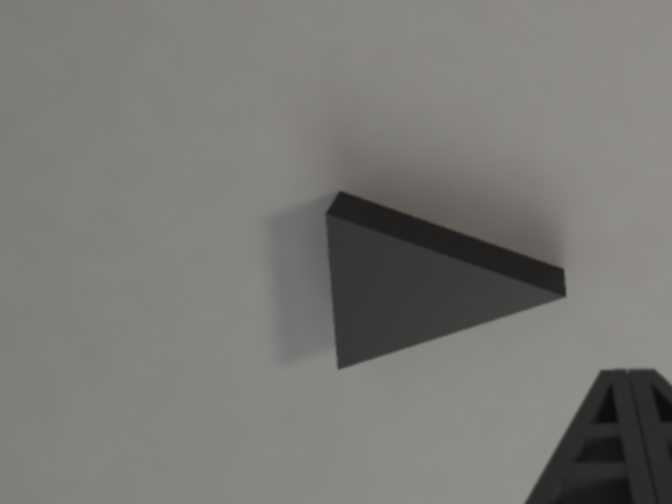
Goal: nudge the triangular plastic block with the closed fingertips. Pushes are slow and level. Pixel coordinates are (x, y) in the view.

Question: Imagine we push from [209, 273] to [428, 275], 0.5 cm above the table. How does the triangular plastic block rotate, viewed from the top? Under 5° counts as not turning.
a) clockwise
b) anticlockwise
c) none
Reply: c
